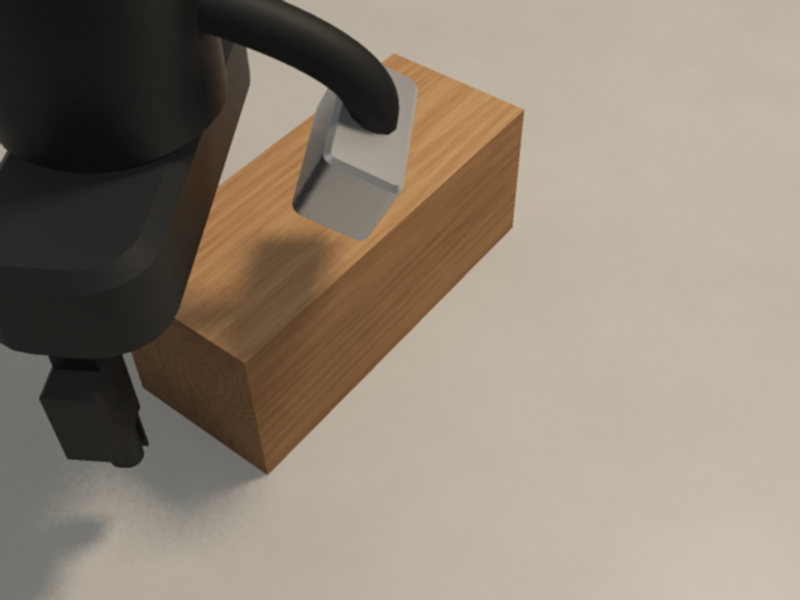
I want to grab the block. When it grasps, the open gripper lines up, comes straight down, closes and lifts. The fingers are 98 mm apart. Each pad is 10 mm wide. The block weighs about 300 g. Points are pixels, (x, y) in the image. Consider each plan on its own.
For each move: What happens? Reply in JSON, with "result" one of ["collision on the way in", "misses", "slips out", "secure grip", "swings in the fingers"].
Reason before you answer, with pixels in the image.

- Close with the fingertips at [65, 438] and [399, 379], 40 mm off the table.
Way in: clear.
The fingers overlap it by 18 mm from their tips.
They meet a corner or a slope.
That's too steep for friction to hold.
Answer: {"result": "slips out"}

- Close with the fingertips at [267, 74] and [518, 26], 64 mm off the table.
Way in: clear.
Between the pads: nothing. They close 6 mm short of it.
Answer: {"result": "misses"}

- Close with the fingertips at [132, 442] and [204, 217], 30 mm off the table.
Way in: clear.
The fingers overlap it by 28 mm from their tips.
They meet a corner or a slope.
That's too steep for friction to hold.
Answer: {"result": "slips out"}
